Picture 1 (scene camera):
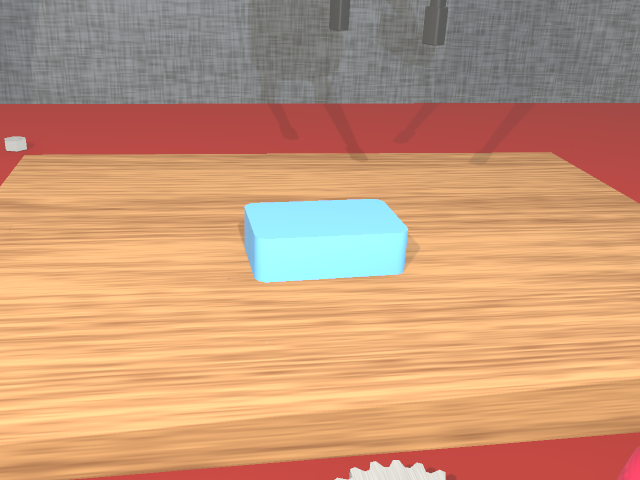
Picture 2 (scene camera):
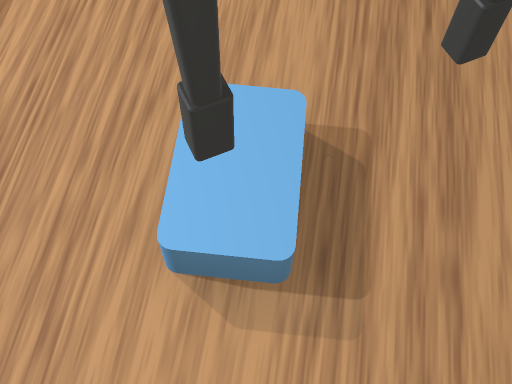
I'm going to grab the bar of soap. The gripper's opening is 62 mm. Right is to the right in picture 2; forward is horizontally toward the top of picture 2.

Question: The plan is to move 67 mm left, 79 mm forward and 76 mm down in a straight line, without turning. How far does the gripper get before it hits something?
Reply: All the way
